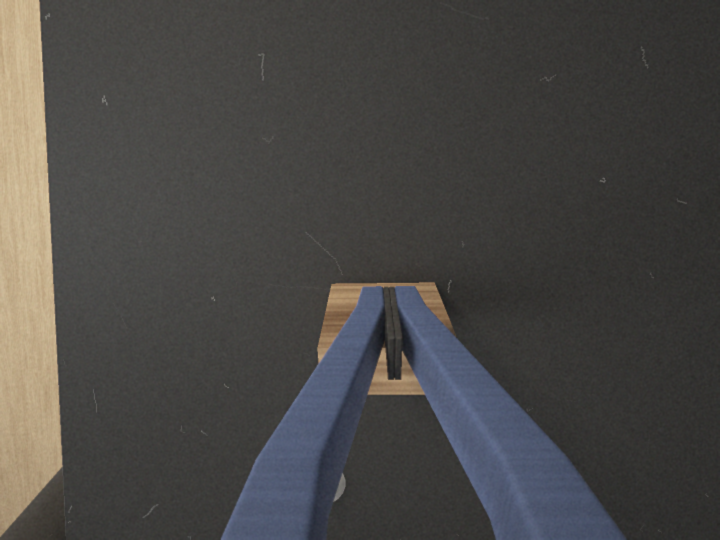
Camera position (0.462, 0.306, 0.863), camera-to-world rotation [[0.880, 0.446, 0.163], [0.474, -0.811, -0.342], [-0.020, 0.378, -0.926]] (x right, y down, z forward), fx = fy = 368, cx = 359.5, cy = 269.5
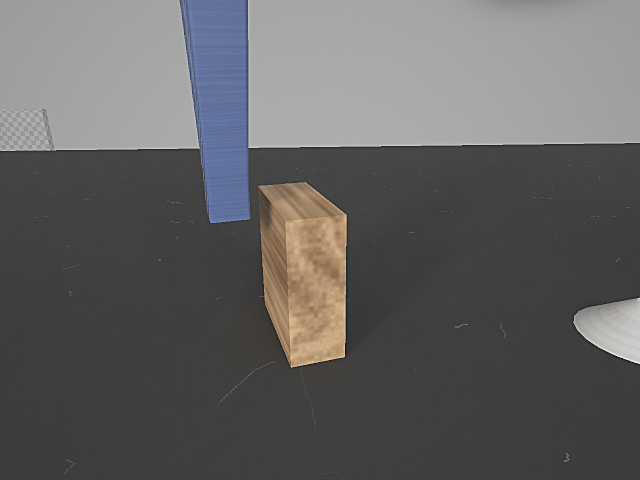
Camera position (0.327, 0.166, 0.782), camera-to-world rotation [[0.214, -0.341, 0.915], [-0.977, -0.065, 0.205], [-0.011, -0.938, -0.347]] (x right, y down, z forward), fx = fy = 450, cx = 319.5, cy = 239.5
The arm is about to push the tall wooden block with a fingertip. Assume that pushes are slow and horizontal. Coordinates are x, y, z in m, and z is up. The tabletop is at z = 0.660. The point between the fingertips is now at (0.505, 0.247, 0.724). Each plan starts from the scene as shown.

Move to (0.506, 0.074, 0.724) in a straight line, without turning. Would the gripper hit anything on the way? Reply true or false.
true

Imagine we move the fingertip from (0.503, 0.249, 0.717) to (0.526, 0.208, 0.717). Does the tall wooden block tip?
Yes

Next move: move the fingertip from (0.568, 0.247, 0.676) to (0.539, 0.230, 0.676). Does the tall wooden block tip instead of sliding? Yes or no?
No

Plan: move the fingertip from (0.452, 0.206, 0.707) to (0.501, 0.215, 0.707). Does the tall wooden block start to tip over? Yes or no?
No

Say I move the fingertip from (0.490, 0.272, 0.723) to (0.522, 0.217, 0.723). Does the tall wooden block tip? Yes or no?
Yes

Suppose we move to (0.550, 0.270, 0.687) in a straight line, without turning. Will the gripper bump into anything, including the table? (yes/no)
no

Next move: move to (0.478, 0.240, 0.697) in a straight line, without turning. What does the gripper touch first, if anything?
Nothing

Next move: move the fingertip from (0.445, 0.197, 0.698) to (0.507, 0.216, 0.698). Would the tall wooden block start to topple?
No

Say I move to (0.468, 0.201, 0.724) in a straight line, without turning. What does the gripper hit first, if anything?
The tall wooden block

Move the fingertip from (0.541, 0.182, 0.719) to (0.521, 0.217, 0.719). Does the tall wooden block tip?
Yes.

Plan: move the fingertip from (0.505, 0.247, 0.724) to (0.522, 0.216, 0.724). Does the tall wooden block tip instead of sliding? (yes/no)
yes
